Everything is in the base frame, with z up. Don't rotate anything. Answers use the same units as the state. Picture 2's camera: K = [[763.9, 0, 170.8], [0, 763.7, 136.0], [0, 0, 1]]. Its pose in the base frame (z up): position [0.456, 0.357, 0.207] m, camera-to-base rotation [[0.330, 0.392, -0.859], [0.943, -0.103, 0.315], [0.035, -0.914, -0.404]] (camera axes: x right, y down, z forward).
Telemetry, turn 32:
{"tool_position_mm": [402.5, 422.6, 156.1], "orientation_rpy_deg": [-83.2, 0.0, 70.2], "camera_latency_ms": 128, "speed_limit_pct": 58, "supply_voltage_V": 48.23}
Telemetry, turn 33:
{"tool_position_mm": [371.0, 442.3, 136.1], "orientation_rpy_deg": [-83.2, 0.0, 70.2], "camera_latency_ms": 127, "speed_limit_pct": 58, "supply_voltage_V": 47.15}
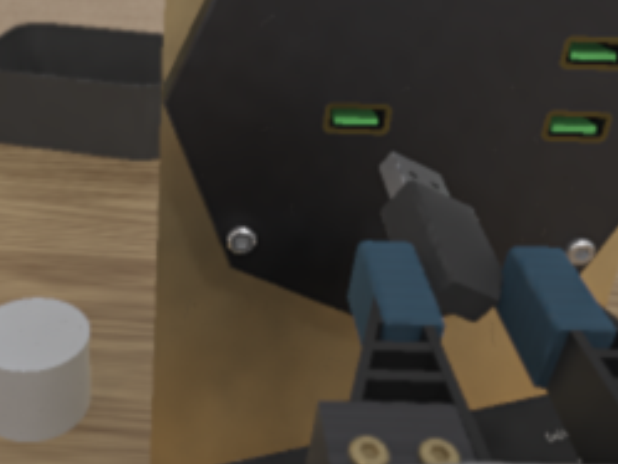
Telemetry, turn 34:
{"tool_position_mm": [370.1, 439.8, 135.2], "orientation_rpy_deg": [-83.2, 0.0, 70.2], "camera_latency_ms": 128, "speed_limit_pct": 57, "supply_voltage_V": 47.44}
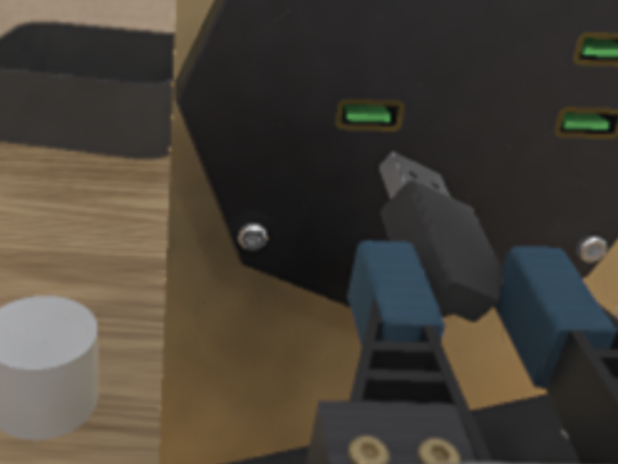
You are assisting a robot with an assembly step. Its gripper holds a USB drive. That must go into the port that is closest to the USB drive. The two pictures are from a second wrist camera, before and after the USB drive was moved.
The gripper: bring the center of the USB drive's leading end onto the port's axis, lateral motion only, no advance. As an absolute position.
[368.9, 436.6, 138.3]
